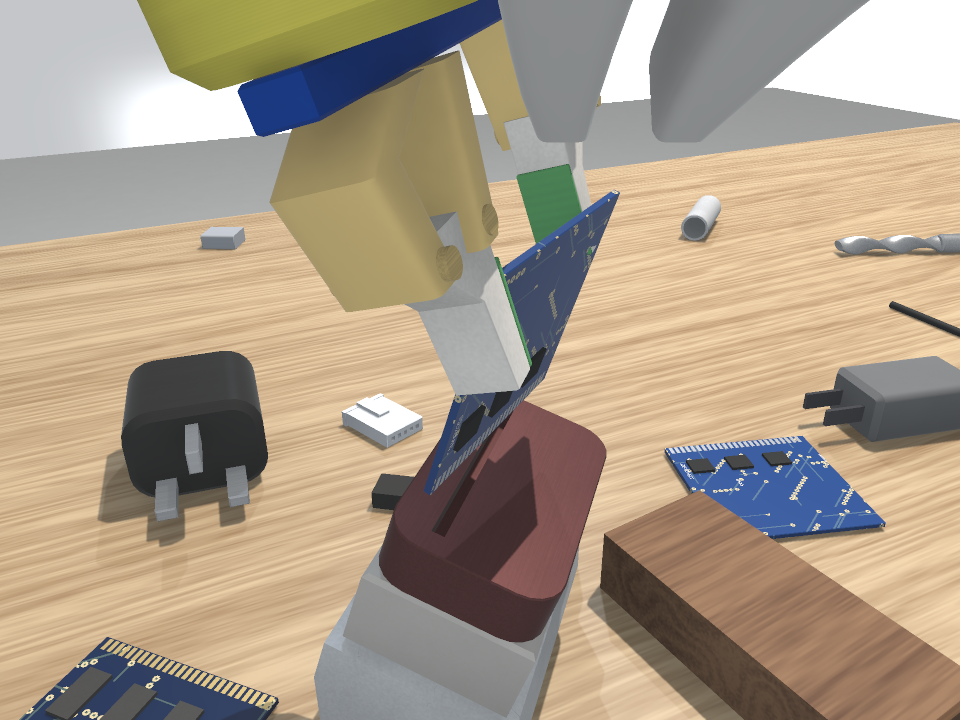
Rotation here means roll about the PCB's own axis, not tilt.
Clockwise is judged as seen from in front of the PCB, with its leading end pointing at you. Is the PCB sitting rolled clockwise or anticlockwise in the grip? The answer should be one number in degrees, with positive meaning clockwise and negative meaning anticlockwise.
-11
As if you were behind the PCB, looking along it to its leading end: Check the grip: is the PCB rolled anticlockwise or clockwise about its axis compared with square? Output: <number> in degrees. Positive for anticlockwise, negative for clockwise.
-11
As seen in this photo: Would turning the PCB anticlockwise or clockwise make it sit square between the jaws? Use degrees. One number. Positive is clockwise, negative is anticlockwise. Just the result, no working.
-11
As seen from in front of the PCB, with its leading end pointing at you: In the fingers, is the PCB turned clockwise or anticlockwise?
Anticlockwise
